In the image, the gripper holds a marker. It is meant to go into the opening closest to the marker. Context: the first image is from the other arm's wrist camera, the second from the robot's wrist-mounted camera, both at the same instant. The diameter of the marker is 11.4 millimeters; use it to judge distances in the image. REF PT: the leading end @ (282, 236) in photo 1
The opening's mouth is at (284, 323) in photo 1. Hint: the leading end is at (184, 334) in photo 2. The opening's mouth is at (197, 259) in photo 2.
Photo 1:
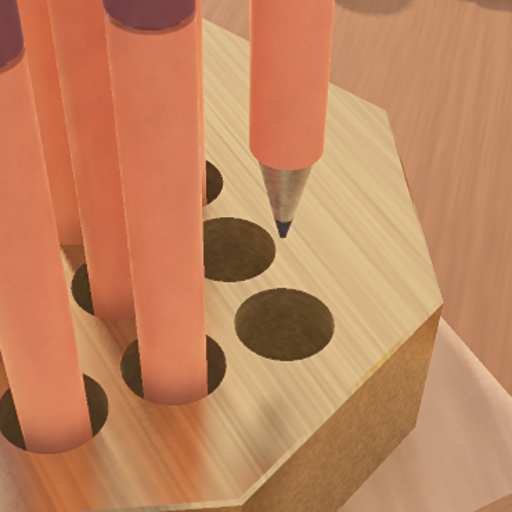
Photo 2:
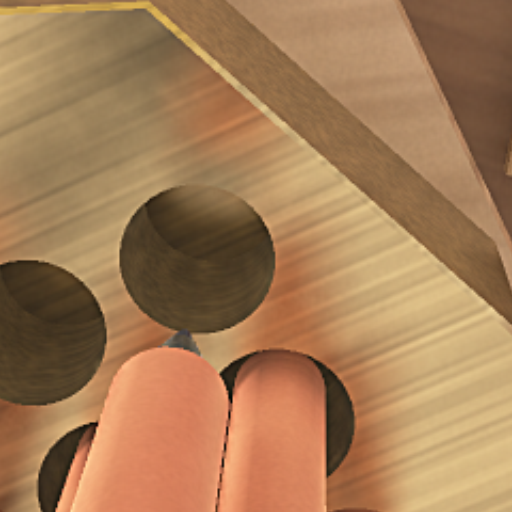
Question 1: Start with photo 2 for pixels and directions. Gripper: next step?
It's lined up and straight, so slide it straight in.
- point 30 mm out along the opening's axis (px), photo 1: (292, 192)
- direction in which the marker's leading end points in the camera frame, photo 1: [-0.07, 0.60, 0.79]
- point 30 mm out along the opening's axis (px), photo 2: (174, 355)
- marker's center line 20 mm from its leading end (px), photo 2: (166, 413)
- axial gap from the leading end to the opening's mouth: 21.2 mm
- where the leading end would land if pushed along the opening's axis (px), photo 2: (199, 269)
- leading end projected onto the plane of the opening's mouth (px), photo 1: (278, 324)
